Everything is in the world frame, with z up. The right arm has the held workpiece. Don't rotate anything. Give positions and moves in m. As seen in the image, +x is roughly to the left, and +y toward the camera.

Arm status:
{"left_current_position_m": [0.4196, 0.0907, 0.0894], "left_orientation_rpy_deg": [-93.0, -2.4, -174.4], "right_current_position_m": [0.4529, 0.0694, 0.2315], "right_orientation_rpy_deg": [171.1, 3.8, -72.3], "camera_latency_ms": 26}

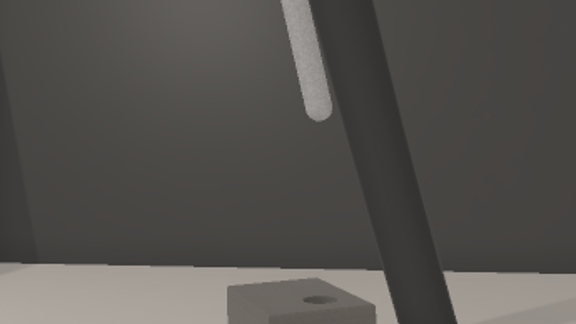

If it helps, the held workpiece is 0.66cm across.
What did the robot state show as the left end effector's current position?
[0.4196, 0.0907, 0.0894]
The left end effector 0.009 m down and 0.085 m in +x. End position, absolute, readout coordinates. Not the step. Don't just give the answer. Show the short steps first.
Now at [0.4196, 0.0907, 0.0894]
Move by [0.0850, 0.0000, -0.0090]
x: 0.4196 + 0.0850 = 0.5046
y: 0.0907 + 0.0000 = 0.0907
z: 0.0894 - 0.0090 = 0.0804
Final answer: [0.5046, 0.0907, 0.0804]
